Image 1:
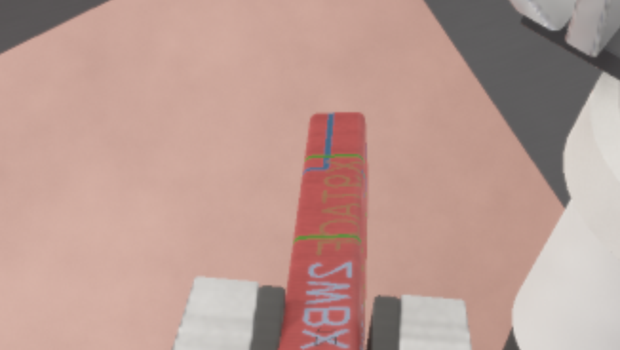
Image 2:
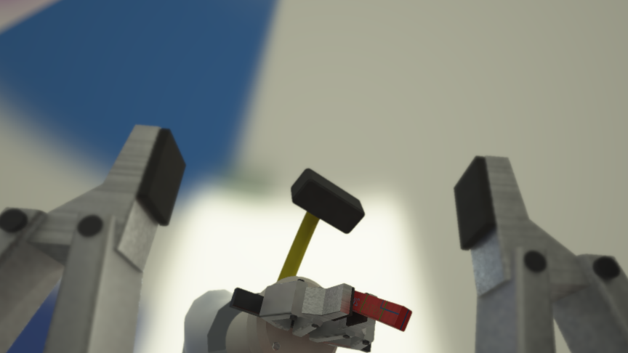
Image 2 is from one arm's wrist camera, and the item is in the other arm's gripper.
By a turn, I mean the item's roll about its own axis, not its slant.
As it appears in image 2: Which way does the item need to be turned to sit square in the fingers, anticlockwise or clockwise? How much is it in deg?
8° anticlockwise

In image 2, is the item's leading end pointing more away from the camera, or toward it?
Toward

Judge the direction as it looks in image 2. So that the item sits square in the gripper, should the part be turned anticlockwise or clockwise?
Anticlockwise

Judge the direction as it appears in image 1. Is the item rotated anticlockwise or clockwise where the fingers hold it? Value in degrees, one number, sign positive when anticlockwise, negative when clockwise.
8

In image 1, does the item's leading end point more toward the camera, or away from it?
Away

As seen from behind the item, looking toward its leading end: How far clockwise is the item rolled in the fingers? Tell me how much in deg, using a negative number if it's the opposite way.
-8
